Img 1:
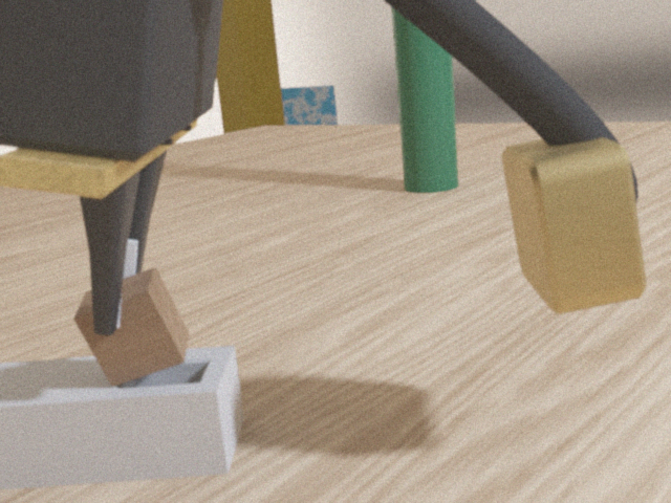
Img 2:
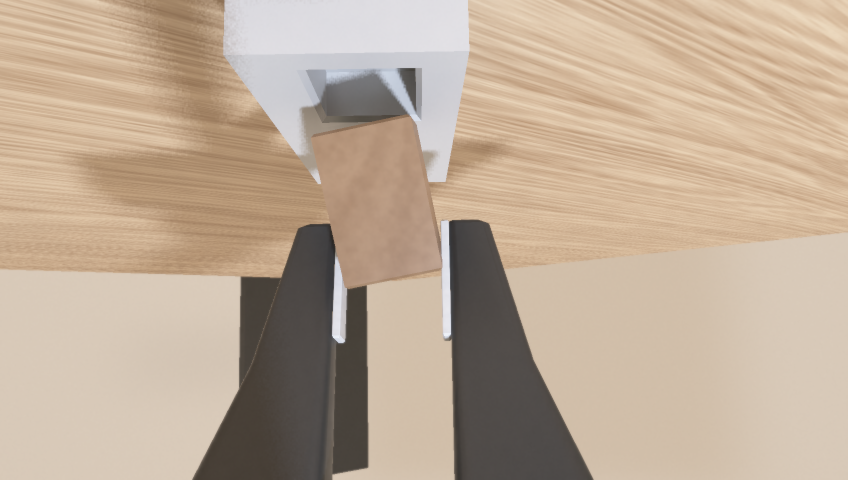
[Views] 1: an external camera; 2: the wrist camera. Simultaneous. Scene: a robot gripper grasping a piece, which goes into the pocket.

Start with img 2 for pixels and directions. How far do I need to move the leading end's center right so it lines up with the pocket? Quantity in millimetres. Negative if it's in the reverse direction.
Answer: 0

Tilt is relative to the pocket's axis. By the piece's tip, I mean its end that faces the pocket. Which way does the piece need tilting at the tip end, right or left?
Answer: Right

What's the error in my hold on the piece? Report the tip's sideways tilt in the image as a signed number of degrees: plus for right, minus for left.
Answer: -12°

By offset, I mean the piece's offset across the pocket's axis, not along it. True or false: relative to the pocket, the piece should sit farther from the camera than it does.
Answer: False

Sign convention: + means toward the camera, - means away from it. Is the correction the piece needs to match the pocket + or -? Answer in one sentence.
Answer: The correction is +.

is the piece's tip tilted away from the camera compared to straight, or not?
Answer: no

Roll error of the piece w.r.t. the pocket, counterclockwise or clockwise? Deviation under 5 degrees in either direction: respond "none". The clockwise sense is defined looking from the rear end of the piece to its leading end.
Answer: none
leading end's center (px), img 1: (152, 360)
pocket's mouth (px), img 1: (164, 372)
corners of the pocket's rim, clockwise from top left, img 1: (133, 364), (208, 359), (198, 381), (117, 387)
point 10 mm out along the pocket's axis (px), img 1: (159, 340)
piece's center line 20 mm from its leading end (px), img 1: (122, 304)
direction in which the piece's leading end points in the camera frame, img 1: [0.33, 0.85, 0.41]
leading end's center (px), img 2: (368, 127)
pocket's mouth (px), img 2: (366, 98)
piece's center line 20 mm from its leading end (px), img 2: (393, 243)
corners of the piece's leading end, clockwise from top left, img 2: (313, 134), (407, 114), (413, 122), (336, 138)
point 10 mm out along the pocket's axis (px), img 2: (366, 157)
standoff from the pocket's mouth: 4 mm
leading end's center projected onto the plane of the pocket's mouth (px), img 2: (368, 104)
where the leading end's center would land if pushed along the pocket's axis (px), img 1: (154, 373)
